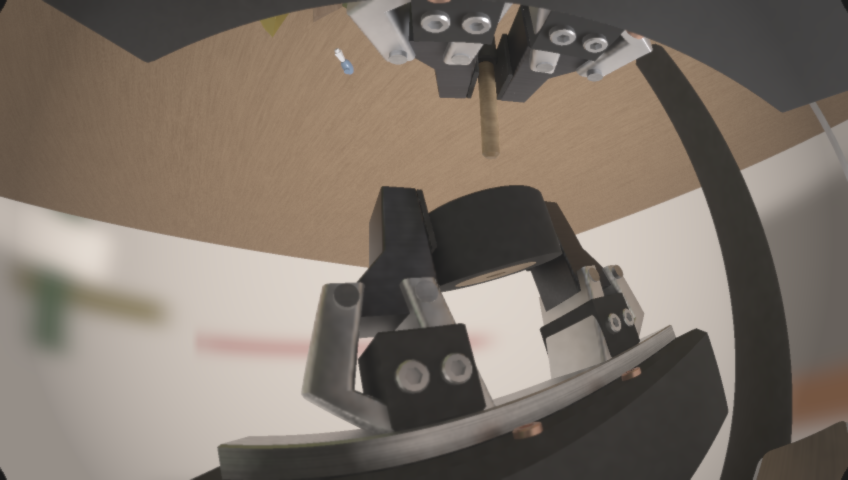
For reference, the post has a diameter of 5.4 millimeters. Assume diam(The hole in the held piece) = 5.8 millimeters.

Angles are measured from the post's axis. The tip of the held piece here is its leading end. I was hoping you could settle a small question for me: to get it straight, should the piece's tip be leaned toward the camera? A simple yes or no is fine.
Yes
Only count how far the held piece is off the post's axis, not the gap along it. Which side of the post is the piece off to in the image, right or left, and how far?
Left, 4.2 mm
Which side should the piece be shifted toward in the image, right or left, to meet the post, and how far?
Right, 4.2 mm
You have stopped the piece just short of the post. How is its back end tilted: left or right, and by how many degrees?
Right, 17°
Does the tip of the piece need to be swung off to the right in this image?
Yes.
